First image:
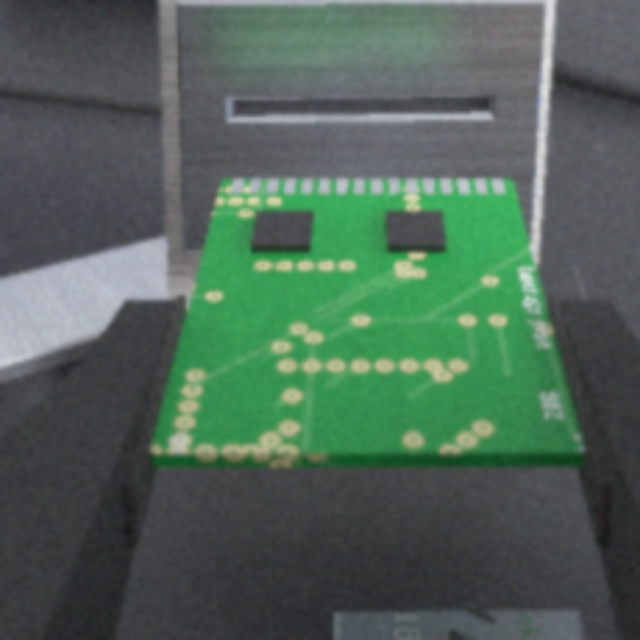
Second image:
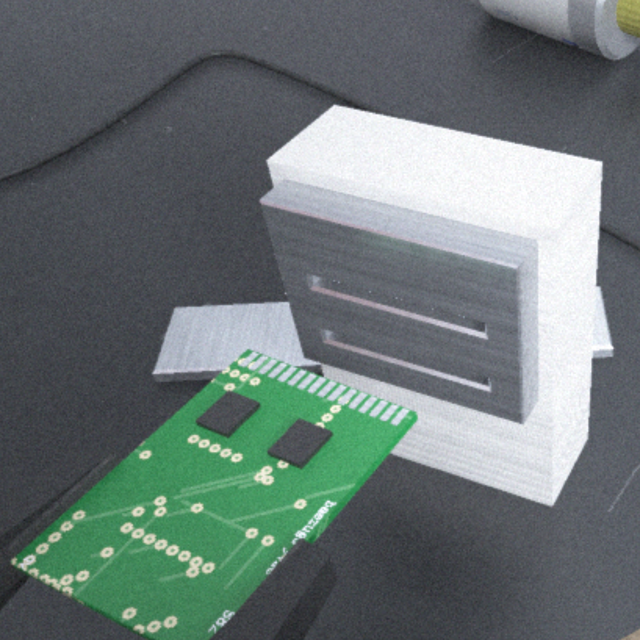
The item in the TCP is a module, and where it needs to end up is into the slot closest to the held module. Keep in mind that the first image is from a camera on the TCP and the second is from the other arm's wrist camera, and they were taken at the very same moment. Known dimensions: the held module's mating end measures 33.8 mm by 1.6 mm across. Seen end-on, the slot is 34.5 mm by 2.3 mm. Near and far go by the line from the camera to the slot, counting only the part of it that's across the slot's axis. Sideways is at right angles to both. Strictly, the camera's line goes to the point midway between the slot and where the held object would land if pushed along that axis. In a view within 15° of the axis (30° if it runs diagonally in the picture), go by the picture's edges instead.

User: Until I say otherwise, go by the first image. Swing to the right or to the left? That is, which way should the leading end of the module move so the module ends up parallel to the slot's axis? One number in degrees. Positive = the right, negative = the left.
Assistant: -5
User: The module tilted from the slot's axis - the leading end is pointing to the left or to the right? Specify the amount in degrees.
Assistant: 5° right
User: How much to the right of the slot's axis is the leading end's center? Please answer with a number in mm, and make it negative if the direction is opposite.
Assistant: -1
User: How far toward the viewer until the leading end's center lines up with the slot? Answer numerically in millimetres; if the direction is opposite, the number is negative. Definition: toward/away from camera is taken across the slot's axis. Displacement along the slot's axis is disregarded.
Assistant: 1
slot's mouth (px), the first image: (362, 108)
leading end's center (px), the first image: (367, 184)
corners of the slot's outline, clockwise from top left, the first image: (231, 102), (491, 98), (490, 114), (231, 118)
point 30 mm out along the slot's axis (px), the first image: (383, 214)
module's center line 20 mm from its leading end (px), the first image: (367, 272)
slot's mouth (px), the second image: (394, 305)
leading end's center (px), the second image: (330, 382)
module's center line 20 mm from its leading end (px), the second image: (248, 465)
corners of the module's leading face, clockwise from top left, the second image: (248, 348), (417, 411), (418, 418), (251, 355)
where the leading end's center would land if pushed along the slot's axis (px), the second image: (391, 310)
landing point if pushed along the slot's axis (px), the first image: (355, 118)
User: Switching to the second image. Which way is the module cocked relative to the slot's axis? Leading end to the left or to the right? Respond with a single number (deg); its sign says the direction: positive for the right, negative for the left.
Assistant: 4
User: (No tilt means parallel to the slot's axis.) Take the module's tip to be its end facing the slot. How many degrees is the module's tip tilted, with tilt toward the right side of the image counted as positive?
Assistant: 4°
